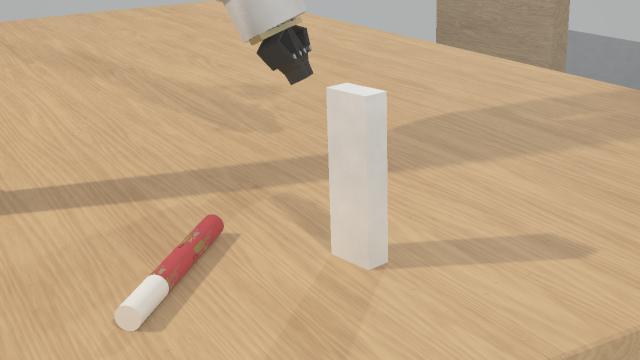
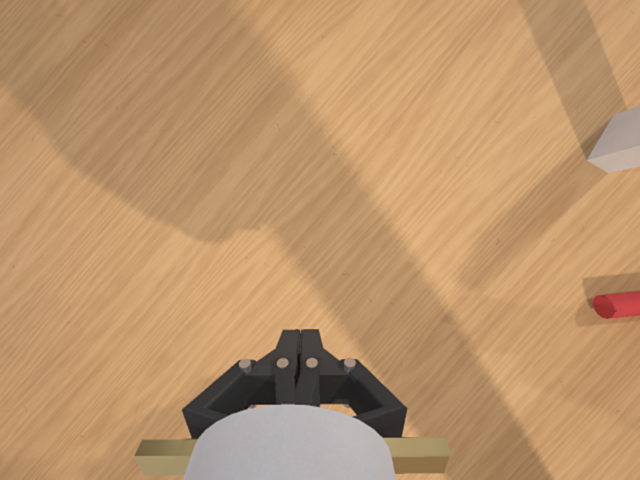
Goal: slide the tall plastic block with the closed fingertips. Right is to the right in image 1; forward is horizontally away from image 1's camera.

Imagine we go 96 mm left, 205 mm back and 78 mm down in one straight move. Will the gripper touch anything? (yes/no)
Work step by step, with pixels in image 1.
Path of the gripper's tip: (302, 79) to (165, 255)
Height above the table: 69 mm to -9 mm
After 200 mm, a finger hits the table at (178, 228).
Answer: yes
